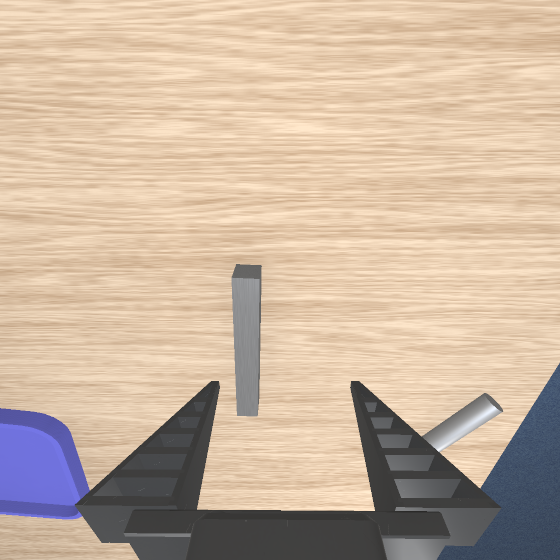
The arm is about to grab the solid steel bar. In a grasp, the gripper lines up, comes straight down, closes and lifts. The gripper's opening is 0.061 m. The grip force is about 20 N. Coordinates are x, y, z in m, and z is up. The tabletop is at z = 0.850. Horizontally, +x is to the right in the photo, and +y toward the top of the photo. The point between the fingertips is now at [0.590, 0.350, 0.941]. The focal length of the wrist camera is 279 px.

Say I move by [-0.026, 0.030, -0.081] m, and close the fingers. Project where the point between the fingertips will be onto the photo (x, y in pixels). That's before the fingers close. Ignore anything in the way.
[245, 255]

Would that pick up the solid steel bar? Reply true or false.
false

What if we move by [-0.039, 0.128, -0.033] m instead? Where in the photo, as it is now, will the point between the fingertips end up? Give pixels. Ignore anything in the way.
[176, 55]

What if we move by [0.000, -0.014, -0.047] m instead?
[284, 340]

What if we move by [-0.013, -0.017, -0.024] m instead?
[262, 371]

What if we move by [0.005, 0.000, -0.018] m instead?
[293, 357]

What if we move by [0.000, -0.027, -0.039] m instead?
[284, 364]

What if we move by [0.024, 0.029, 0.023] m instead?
[354, 379]

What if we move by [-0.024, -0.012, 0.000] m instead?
[235, 400]
